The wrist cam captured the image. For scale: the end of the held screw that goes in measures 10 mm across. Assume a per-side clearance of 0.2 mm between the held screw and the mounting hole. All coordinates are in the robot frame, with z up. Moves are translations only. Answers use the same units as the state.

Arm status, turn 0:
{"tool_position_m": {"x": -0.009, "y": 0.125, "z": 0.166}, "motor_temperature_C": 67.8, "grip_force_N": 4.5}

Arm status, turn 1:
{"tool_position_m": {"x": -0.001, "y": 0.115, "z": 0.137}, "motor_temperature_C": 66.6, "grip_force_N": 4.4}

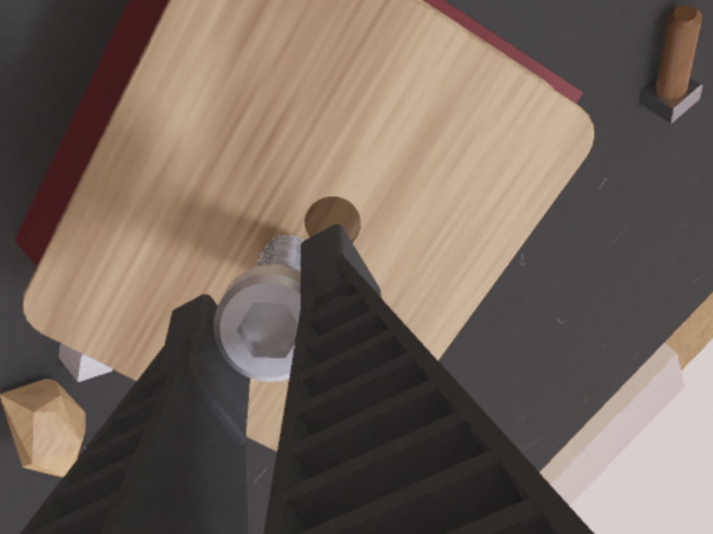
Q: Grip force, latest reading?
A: 4.4 N
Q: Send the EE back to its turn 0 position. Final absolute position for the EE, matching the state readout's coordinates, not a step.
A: {"x": -0.009, "y": 0.125, "z": 0.166}
